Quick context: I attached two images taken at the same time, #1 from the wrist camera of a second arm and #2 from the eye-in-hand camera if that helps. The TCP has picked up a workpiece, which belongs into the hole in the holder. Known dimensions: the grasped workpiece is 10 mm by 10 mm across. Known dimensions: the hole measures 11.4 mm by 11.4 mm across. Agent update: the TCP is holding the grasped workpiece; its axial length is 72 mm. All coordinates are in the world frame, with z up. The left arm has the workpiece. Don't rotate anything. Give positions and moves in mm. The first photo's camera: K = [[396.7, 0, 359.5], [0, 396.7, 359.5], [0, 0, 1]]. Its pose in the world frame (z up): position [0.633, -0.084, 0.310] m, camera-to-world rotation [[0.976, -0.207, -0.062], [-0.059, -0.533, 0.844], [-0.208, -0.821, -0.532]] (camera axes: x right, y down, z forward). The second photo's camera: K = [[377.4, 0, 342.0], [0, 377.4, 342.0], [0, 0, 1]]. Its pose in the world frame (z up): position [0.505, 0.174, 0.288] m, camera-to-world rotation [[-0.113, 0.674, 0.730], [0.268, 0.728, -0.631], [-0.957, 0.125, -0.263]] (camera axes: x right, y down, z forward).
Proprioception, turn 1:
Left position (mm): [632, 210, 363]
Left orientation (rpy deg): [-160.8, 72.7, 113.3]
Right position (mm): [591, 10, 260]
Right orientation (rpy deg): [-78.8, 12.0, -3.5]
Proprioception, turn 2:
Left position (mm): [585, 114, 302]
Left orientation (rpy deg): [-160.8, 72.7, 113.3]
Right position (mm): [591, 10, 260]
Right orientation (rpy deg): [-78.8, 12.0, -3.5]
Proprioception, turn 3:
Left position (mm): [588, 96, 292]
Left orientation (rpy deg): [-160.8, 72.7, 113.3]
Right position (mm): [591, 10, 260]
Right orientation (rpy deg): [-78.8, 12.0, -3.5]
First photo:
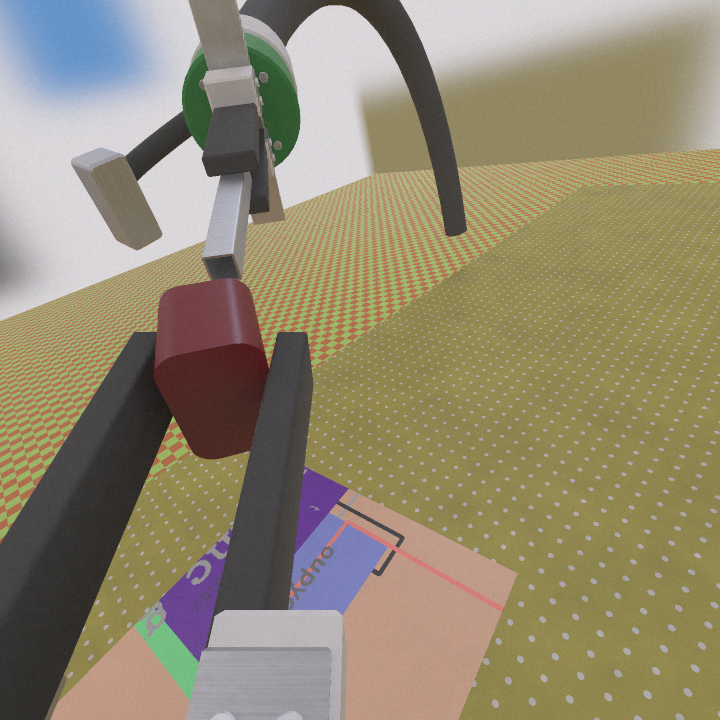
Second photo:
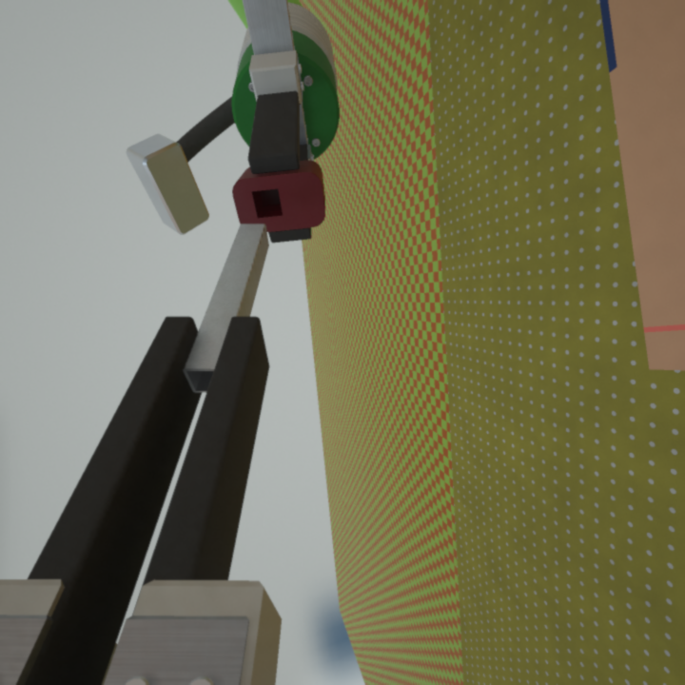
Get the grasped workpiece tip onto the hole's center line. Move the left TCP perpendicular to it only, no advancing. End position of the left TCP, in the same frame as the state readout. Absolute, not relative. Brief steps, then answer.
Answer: Now at [588, 96, 292]
Move by [-6, -1, -2]
x: 588 - 6 = 582
y: 96 - 1 = 95
z: 292 - 2 = 290
Final answer: [582, 95, 290]
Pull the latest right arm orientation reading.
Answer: [-78.8, 12.0, -3.5]
